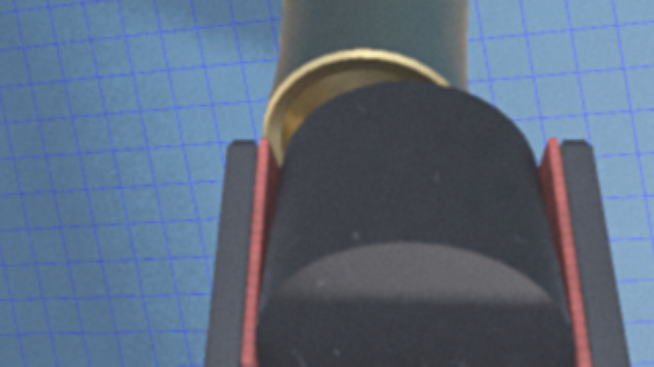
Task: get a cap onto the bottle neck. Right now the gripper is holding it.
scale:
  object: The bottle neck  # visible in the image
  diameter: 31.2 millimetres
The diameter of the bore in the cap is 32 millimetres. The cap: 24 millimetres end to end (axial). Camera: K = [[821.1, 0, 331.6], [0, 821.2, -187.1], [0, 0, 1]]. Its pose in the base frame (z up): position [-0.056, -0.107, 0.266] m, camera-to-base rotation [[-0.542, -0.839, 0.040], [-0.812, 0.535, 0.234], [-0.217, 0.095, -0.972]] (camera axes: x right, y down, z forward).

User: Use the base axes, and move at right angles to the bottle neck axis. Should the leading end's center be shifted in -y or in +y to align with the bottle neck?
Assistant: +y
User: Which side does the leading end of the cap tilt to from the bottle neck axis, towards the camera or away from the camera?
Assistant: Towards
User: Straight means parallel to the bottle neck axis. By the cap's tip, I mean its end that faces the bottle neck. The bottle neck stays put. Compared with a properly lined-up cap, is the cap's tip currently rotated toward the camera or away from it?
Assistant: The tip is rotated 5.5° toward the camera.
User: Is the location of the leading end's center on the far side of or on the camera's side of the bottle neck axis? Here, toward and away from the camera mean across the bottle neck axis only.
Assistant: Camera's side
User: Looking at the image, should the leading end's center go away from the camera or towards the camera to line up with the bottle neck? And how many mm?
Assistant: Away, 1.2 mm
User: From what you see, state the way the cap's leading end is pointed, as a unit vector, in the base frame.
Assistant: [0.33, -0.05, -0.94]
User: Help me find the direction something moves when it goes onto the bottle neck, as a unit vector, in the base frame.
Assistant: [0.24, 0.00, -0.97]
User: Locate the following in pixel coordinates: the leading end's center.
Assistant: (408,180)
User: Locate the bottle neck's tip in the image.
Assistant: (367,145)
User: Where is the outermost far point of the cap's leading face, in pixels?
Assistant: (405,271)
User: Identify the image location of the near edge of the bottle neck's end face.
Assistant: (368,56)
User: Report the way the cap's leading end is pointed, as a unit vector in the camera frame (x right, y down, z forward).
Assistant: [0.07, -0.39, 0.92]
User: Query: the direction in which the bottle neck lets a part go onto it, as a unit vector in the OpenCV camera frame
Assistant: [0.08, -0.30, 0.95]
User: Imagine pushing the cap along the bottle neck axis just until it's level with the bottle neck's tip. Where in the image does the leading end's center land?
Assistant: (407,140)
